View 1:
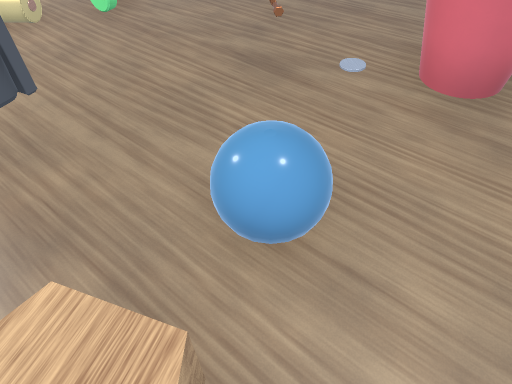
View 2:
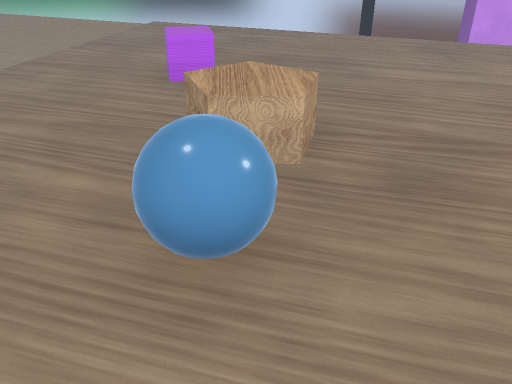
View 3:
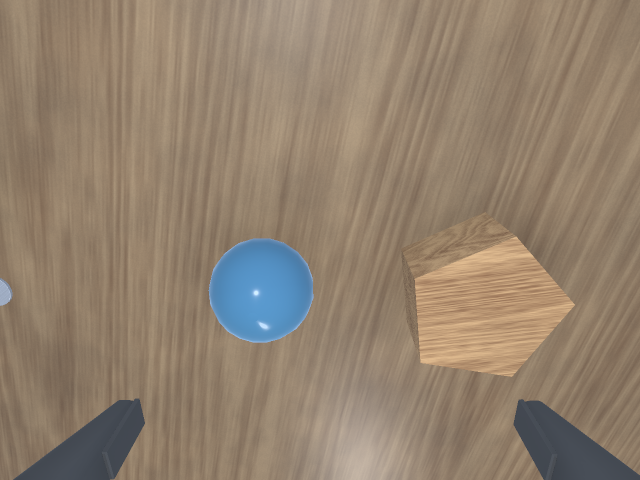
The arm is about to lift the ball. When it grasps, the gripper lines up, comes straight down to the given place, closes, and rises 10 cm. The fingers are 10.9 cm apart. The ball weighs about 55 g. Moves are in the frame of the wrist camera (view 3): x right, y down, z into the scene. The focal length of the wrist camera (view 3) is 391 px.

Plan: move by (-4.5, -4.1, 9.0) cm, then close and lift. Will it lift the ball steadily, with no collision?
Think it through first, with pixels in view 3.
Open fingertips: (135, 258) and (342, 256)
Their height above the table: 3.0 cm
Way in: clear.
The fingers overlap it by 2.1 cm from their tips.
They meet a corner or a slope.
That's too steep for friction to hold.
Answer: No
